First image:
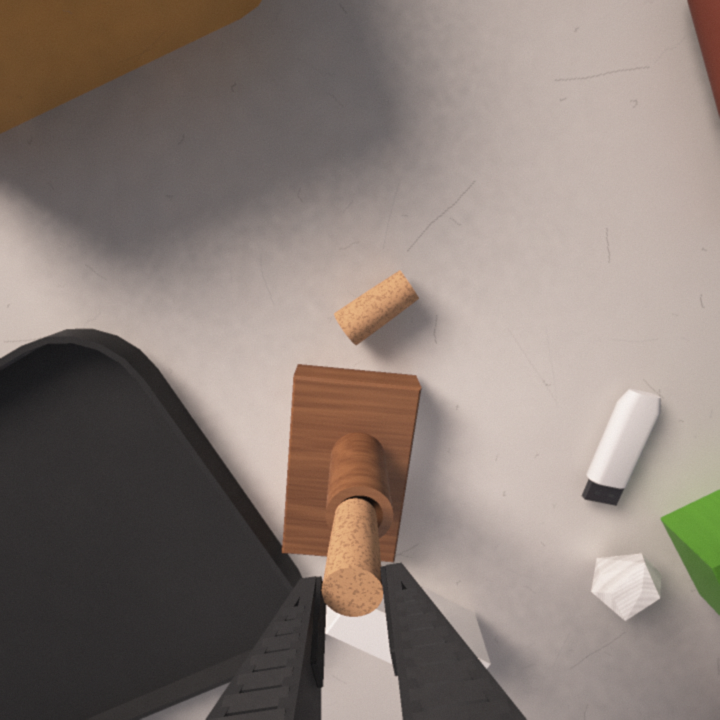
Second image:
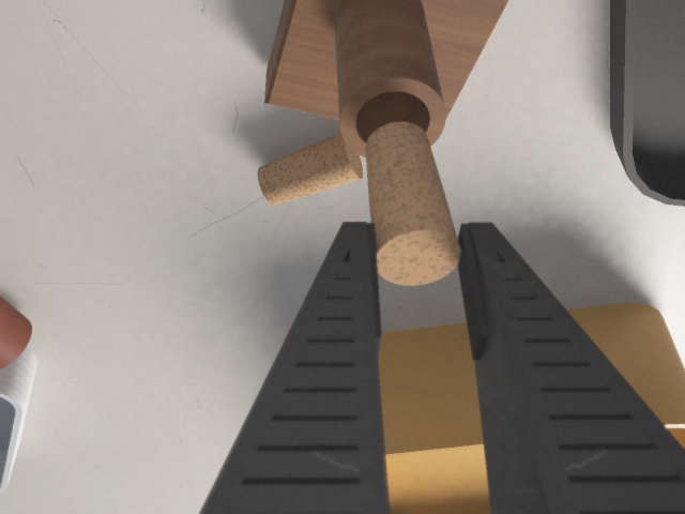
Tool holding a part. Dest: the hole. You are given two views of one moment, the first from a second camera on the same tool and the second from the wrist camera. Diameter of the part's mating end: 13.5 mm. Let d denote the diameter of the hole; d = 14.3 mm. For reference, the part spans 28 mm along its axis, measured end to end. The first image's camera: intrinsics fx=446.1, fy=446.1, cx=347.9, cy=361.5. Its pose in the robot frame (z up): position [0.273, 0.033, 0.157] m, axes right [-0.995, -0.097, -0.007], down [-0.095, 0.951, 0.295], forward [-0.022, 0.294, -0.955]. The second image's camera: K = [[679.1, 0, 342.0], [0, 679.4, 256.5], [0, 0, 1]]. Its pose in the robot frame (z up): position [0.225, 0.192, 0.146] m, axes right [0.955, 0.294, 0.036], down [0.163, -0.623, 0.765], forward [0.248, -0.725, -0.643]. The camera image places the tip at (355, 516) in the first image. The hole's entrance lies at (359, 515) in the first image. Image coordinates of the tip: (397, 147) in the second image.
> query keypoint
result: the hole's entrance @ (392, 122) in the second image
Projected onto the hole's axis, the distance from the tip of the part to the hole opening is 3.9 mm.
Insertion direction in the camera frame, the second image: [-0.04, -0.76, 0.64]
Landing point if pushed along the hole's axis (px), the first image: (355, 508)
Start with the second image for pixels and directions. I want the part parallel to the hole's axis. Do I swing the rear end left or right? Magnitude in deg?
Left, 2°
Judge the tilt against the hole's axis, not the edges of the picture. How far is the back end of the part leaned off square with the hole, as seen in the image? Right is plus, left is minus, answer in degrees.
2°
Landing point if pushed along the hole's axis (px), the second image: (395, 133)
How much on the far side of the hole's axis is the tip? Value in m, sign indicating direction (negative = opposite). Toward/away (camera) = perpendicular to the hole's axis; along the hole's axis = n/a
0.003
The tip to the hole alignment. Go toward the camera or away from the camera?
Toward
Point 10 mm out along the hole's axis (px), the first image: (360, 538)
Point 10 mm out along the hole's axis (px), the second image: (397, 157)
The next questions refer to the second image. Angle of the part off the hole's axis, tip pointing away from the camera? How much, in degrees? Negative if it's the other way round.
-1
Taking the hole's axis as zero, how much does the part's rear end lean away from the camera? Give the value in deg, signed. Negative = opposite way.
1
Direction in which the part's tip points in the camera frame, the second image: [-0.07, -0.77, 0.64]
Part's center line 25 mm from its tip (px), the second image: (415, 245)
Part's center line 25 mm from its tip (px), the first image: (352, 582)
